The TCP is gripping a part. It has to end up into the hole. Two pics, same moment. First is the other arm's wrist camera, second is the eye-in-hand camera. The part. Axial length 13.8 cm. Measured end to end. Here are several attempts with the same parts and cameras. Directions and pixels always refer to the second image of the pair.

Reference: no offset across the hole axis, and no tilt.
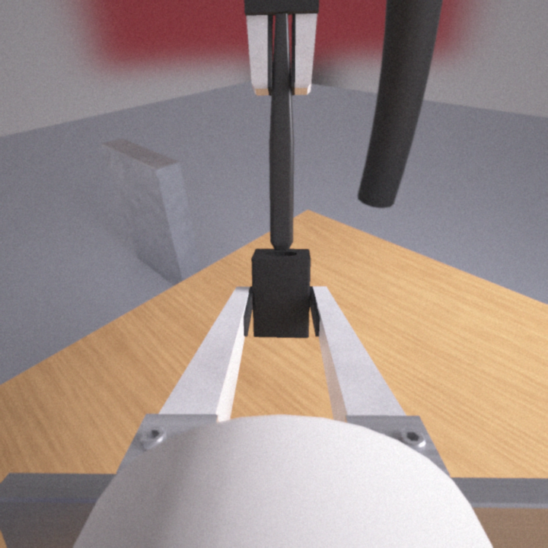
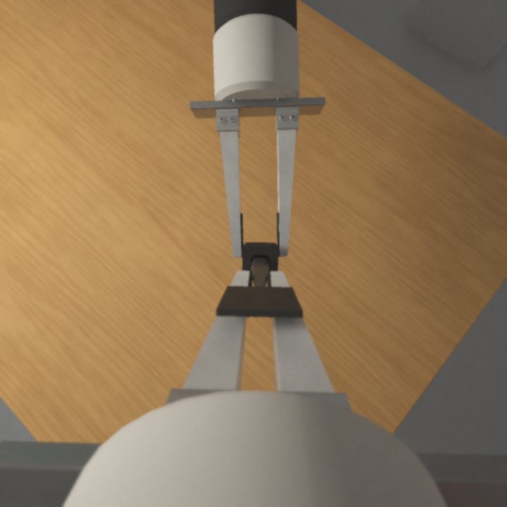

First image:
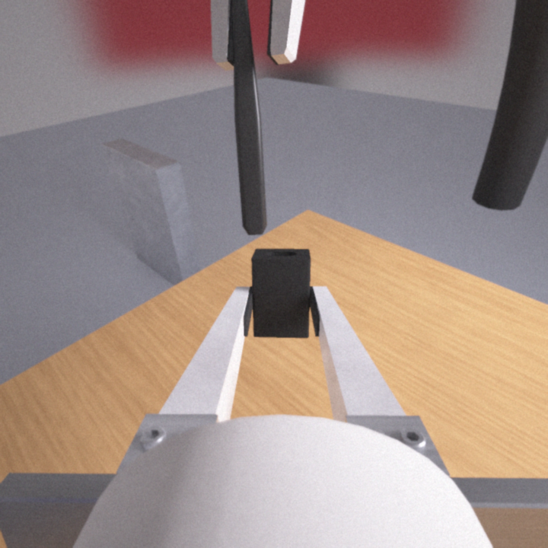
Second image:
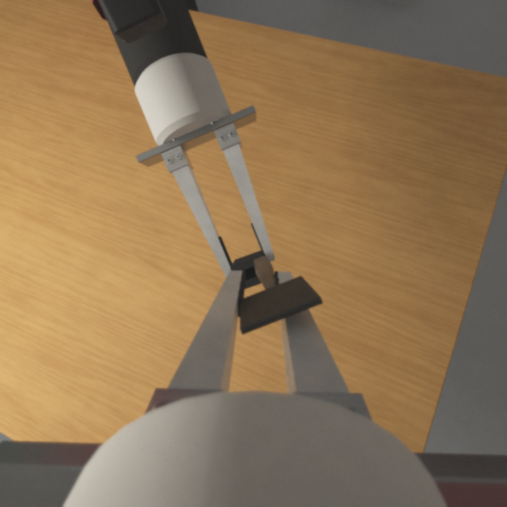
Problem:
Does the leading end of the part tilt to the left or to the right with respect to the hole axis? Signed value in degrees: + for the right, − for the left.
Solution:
-3
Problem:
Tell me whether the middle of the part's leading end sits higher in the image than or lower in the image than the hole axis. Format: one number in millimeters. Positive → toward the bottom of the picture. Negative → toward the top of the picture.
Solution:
-12.4
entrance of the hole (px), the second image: (250, 273)
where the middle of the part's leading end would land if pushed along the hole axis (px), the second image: (260, 257)
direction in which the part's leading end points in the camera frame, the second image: [-0.03, -0.12, 0.99]
